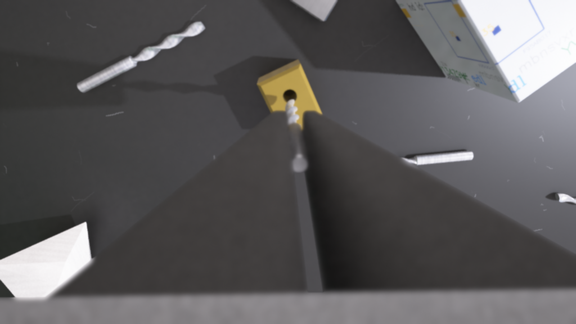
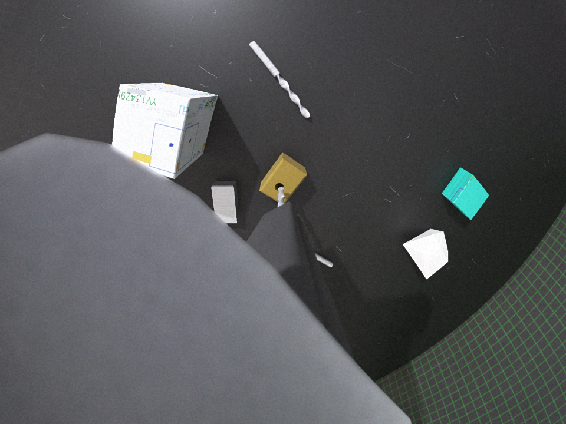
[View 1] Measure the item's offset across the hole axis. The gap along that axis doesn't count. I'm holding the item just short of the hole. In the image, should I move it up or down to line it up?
up
